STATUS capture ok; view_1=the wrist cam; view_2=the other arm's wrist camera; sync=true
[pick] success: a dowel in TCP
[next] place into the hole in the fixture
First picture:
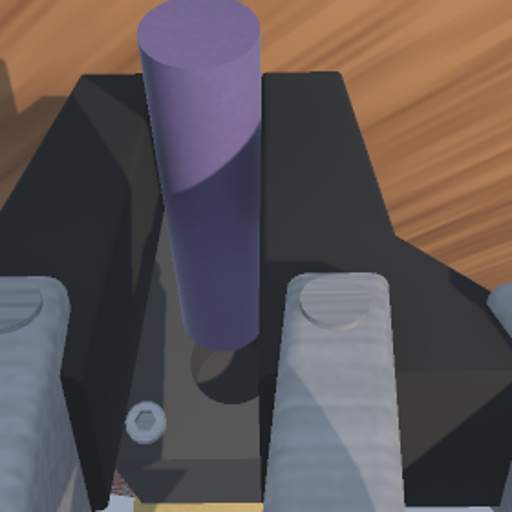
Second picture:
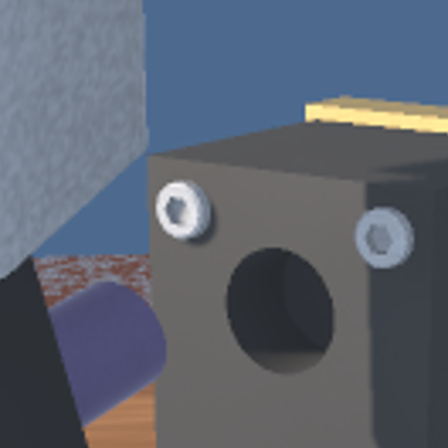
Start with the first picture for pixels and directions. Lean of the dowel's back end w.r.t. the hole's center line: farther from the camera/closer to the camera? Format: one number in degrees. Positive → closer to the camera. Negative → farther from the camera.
-9
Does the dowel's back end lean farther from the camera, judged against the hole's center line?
Yes
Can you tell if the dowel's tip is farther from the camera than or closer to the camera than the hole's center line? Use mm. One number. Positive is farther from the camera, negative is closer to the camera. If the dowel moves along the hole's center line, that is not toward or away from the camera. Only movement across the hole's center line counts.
-3.5
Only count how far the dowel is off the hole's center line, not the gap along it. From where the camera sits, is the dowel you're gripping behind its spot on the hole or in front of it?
In front
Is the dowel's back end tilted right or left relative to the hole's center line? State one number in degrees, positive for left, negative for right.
-2
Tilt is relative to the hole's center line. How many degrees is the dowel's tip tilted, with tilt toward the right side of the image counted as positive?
-2°
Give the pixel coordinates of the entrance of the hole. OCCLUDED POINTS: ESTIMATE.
(233, 361)
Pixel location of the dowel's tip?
(224, 314)
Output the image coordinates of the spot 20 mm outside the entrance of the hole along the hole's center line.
(226, 314)
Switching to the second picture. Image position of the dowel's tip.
(119, 335)
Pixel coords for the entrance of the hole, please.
(279, 311)
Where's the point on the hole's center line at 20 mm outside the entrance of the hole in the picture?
(173, 351)
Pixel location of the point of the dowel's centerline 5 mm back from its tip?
(88, 354)
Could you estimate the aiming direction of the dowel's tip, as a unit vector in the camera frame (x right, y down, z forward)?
[0.48, -0.45, 0.76]
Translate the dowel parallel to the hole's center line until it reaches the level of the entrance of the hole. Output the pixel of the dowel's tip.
(278, 280)
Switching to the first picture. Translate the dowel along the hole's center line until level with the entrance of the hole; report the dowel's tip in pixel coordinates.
(234, 381)
